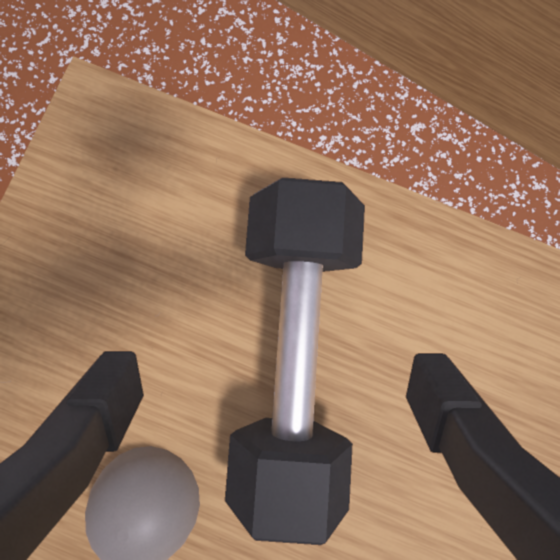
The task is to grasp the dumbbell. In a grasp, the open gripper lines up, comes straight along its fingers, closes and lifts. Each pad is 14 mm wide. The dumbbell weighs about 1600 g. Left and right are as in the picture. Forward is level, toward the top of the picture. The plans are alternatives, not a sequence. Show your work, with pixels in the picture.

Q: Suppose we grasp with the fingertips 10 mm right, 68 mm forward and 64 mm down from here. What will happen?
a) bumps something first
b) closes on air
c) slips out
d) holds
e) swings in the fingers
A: Open fingertips: (217, 208) and (374, 210)
Their height above the table: 76 mm
Way in: clear.
Between the pads: nothing. They close 12 mm short of it.
Answer: b

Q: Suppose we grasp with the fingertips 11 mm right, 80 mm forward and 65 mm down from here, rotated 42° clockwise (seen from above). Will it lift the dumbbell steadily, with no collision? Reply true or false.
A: Open fingertips: (241, 135) and (356, 238)
Their height above the table: 76 mm
Way in: clear.
Between the pads: nothing. They close 11 mm short of it.
Answer: false
